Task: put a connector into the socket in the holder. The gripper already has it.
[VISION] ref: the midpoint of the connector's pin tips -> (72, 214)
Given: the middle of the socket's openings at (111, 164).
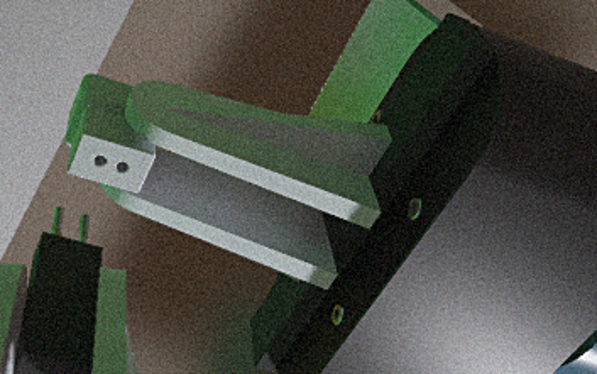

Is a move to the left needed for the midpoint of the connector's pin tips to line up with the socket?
no
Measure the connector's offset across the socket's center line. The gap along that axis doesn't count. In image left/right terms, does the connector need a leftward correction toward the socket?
No
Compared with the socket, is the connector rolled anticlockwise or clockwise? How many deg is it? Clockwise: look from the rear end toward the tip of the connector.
0°
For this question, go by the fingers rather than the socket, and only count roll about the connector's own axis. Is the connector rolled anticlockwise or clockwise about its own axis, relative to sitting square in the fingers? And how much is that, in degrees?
15° clockwise
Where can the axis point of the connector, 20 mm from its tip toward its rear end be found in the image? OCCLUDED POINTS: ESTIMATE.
(62, 292)
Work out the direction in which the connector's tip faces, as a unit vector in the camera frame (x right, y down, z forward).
[-0.02, -0.54, 0.84]
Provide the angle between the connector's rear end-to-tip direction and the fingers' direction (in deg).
0
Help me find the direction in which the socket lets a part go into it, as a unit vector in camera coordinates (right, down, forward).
[-0.01, -0.53, 0.85]
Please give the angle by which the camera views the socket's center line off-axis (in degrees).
37
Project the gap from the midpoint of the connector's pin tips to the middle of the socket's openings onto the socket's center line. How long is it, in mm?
18.9 mm
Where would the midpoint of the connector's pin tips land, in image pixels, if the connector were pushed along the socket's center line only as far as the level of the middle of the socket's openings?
(80, 156)
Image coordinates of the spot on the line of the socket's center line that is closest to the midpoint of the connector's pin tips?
(107, 222)
